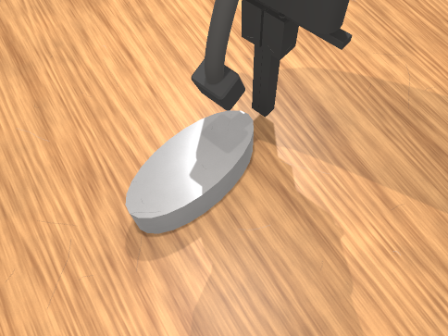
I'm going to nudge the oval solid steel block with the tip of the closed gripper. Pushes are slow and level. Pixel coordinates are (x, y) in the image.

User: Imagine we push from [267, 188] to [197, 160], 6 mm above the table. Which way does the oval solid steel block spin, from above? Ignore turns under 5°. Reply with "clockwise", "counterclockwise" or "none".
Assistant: counterclockwise

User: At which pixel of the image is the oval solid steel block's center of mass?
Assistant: [194, 170]

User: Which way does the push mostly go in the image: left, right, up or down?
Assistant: left
